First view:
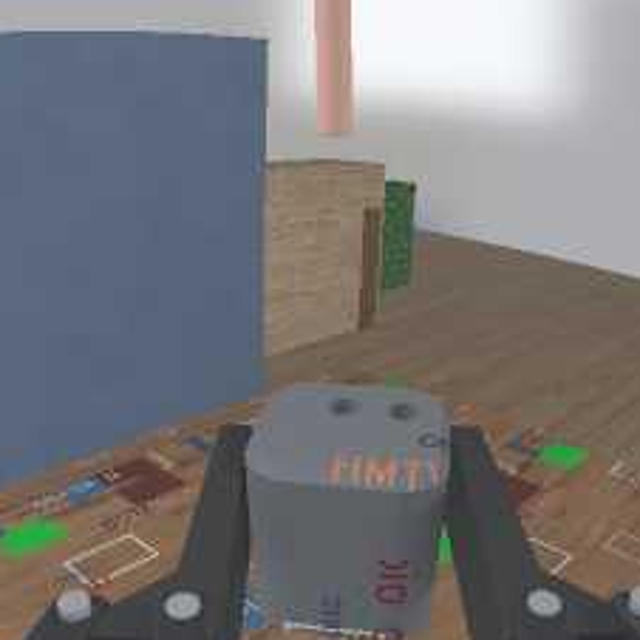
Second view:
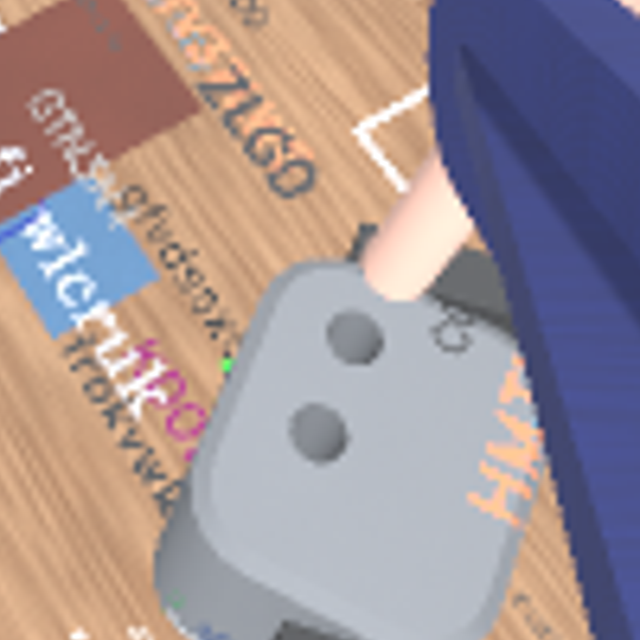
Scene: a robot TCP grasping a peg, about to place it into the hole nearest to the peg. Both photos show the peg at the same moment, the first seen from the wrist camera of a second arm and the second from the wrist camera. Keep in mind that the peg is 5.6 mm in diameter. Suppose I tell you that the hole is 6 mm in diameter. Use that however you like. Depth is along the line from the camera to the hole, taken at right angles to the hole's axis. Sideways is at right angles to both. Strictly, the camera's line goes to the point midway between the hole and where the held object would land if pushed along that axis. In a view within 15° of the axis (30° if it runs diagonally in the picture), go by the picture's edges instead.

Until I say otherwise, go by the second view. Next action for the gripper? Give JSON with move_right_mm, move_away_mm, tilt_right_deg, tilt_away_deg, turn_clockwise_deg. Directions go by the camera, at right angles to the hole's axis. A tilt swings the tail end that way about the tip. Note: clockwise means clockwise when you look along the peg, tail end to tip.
{"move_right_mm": 1.6, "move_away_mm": 2.6, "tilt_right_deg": -2, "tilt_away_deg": 0, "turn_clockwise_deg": 0}
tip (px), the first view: (335, 133)
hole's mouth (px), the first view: (344, 407)
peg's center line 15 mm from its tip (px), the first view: (333, 42)
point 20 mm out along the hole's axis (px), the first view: (346, 308)
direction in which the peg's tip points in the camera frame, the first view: [0.02, 0.79, 0.61]
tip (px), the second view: (395, 268)
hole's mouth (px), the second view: (318, 433)
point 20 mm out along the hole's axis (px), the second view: (356, 372)
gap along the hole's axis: 50 mm
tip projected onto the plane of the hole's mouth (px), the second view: (292, 444)
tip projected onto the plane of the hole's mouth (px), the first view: (334, 400)
